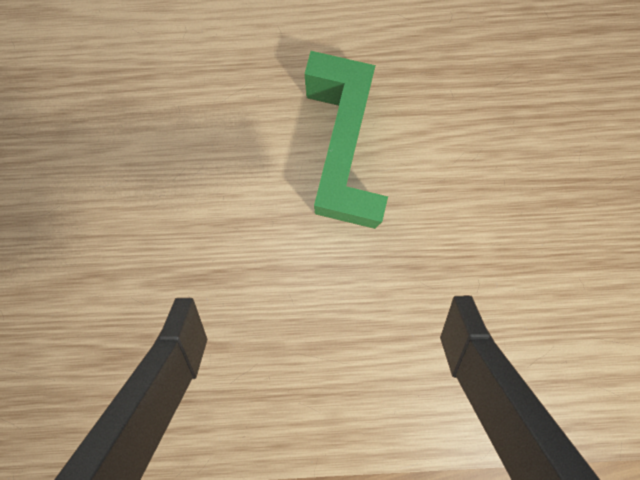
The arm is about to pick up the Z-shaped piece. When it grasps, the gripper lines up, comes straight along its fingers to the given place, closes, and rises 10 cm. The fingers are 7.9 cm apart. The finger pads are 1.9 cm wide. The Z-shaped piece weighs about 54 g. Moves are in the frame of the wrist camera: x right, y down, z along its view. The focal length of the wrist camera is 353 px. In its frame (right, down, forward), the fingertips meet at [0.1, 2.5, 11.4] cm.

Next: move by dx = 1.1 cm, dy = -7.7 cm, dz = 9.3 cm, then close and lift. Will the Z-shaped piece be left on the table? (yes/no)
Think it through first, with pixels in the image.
Open fingertips: [273, 152] and [407, 150]
Their height above the table: 2.3 cm
Way in: clear.
The fingers overlap it by 1.7 cm from their tips.
Width at the pads: 2.0 cm
Once gripped, the pads press on it head-on.
Weight: about 54 g
Center of mass: [344, 143]
The pads can hold that.
Answer: no

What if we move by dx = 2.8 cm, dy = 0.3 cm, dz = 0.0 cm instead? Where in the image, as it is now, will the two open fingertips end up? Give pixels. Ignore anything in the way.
[286, 329] and [531, 327]

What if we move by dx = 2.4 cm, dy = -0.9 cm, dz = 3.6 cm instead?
[286, 279] and [472, 277]

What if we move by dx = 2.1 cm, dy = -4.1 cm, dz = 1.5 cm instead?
[271, 198] and [487, 196]
